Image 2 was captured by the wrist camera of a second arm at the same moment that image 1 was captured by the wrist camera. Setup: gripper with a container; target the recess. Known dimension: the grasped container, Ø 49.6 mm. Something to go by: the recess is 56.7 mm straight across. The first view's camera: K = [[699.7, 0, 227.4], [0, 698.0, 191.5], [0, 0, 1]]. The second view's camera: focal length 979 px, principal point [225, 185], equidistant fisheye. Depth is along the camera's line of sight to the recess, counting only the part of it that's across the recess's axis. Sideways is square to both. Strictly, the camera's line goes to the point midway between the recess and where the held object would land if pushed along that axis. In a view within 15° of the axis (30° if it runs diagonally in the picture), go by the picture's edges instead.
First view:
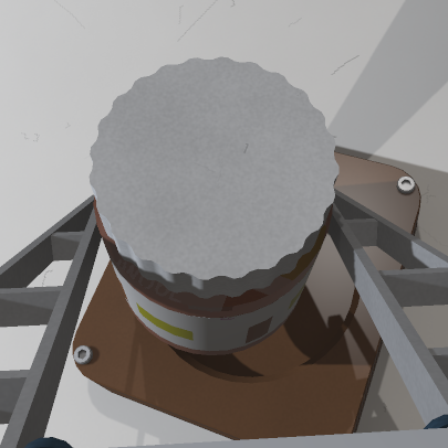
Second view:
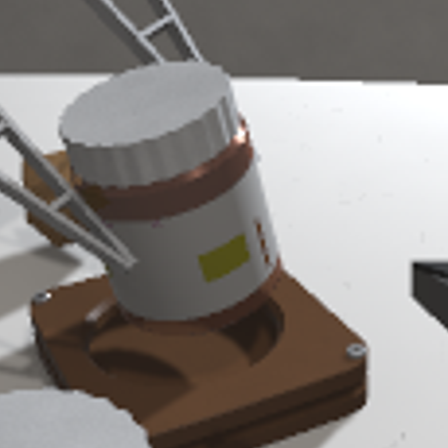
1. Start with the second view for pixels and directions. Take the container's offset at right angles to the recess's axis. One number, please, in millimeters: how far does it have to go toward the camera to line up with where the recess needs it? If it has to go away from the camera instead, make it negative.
+6 mm
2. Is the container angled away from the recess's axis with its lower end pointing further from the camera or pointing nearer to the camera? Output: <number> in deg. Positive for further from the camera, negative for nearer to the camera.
6
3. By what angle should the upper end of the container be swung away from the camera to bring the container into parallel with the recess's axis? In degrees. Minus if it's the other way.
6
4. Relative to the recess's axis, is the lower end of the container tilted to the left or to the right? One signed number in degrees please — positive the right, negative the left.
10
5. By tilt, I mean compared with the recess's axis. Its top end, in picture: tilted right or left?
left
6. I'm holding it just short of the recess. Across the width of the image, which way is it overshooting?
To the right.
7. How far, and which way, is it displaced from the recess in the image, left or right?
7 mm right
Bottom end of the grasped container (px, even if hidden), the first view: [212, 264]
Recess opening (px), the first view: [252, 273]
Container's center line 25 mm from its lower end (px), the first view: [213, 231]
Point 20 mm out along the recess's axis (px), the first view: [241, 246]
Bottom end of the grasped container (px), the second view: [201, 285]
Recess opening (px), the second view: [181, 326]
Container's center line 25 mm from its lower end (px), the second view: [179, 216]
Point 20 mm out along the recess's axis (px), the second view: [175, 267]
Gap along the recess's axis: 9 mm
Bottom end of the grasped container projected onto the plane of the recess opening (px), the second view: [203, 312]
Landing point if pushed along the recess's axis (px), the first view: [218, 276]
